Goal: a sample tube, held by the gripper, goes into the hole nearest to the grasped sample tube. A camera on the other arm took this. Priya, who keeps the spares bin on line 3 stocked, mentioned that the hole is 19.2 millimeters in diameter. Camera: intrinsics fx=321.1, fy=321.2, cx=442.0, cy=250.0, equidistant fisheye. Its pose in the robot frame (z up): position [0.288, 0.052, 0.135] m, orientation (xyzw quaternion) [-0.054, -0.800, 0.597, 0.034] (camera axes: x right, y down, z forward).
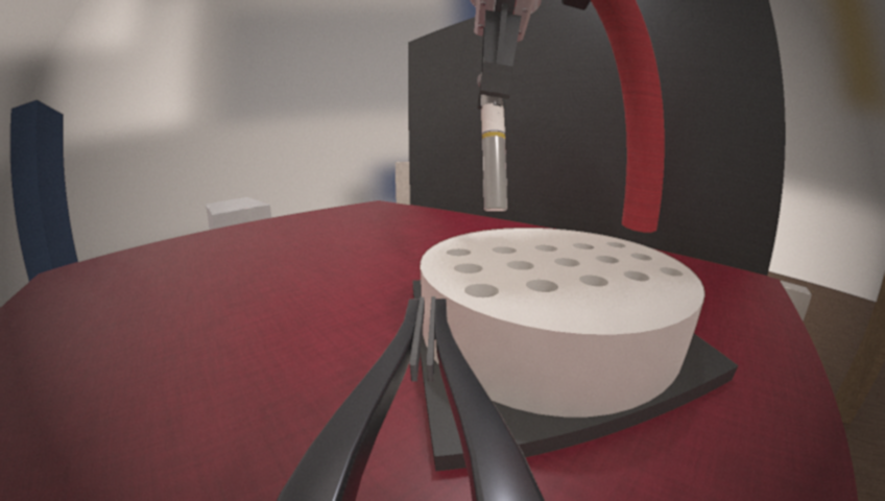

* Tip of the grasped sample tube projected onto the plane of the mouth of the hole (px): [494, 251]
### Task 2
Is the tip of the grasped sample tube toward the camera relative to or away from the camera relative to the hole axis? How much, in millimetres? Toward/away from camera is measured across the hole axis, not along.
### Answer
Can't tell exactly from this view: somewhere between 12 mm toward and 1 mm away. I'd look again from closer, or from another side.
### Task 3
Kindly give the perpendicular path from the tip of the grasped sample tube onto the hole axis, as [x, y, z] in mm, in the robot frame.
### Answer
[-9.2, -3.3, 0.0]
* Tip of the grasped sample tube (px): [495, 209]
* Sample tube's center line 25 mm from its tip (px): [494, 177]
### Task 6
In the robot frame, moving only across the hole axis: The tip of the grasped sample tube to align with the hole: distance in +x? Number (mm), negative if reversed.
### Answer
-9
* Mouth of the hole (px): [504, 250]
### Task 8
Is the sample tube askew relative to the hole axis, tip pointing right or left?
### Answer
Right
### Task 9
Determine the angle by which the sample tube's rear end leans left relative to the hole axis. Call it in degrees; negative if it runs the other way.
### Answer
3
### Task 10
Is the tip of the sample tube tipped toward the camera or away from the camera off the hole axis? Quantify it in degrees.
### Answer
16° toward
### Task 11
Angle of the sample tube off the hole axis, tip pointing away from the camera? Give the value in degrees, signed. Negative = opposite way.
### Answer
-16
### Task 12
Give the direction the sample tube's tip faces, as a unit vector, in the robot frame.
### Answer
[0.04, 0.27, -0.96]
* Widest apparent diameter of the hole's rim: 24 px
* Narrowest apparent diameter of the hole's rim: 7 px
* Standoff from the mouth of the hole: 32 mm
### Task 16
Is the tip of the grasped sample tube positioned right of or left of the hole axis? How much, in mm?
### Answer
8 mm left
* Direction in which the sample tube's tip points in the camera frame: [0.00, 1.00, 0.01]
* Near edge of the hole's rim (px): [504, 253]
